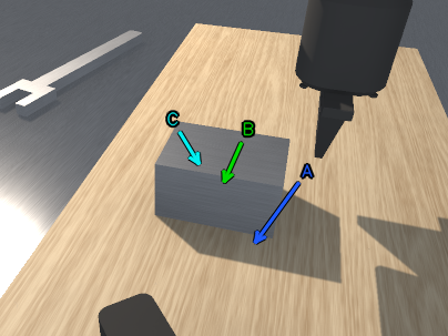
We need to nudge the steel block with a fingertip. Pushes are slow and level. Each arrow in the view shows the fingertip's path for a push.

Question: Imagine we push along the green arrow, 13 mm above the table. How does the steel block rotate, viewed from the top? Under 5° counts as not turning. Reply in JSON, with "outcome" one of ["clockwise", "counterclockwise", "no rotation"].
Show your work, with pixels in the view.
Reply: The push goes from [241, 143] to [224, 181].
In the view, it goes mostly down.
The center of mass is at [222, 176]. Projected to the push's height, it's at [221, 185].
The push's line passes through the center of mass.
Pushing down, through the center of mass, slides it with almost no turn.
Answer: {"outcome": "no rotation"}
